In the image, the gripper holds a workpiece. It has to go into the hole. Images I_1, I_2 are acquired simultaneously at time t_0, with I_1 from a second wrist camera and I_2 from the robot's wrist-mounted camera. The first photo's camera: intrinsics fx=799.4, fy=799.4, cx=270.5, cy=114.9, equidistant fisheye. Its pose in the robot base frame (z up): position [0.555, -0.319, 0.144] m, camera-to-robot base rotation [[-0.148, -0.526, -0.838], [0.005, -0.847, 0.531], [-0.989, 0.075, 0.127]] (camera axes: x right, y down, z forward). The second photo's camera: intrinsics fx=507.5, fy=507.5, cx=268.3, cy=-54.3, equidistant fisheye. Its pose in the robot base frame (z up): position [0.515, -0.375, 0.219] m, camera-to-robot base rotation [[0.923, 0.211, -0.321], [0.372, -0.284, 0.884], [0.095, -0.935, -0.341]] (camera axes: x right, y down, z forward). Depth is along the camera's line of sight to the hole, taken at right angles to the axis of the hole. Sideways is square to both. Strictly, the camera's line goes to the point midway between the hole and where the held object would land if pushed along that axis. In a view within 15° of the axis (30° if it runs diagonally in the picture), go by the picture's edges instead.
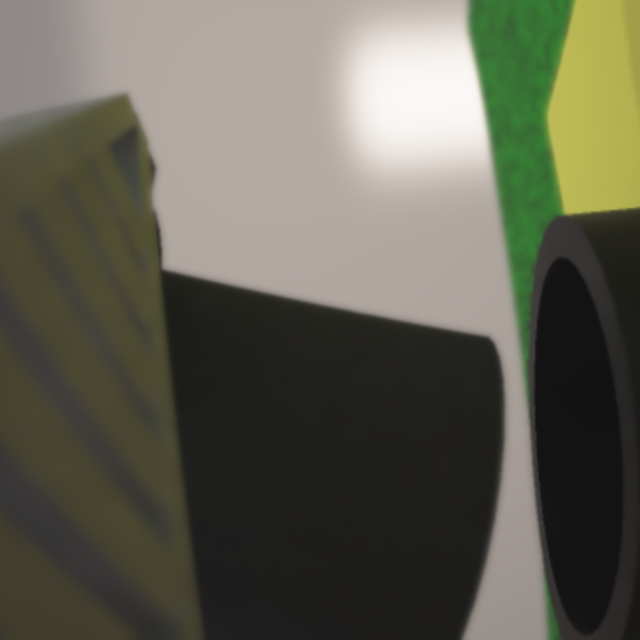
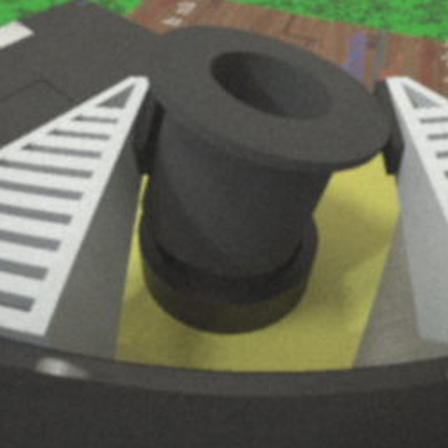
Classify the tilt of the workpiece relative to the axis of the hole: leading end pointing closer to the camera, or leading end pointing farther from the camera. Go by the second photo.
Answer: closer
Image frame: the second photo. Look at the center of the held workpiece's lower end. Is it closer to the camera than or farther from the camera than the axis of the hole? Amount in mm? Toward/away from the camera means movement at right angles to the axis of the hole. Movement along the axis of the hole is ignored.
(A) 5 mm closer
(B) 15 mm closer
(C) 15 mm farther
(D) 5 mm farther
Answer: A
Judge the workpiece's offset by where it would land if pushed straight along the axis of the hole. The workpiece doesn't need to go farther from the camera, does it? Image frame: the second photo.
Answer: Yes, it does.
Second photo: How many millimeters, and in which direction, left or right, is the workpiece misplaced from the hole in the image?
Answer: 2 mm, left
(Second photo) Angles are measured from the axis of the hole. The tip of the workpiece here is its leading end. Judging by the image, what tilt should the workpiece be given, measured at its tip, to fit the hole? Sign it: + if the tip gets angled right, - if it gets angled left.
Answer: 13.1°
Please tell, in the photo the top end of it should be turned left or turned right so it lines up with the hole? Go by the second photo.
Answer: left
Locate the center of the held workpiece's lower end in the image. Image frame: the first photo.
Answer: (444,521)
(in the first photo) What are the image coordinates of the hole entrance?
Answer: (569,446)
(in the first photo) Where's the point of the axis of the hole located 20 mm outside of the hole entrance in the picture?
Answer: (326,465)
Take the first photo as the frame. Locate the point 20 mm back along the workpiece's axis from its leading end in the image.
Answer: (197,471)
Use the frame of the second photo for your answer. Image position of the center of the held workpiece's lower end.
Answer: (220,216)
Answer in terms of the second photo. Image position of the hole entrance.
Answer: (228,230)
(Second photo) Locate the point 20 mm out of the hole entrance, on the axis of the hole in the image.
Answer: (233,166)
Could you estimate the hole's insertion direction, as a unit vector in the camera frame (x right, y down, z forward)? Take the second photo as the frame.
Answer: [-0.10, 0.94, 0.34]
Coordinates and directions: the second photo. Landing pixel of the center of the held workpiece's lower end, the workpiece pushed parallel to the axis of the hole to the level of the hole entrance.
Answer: (218,247)
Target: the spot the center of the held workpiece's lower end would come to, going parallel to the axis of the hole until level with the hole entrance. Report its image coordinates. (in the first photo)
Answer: (575,508)
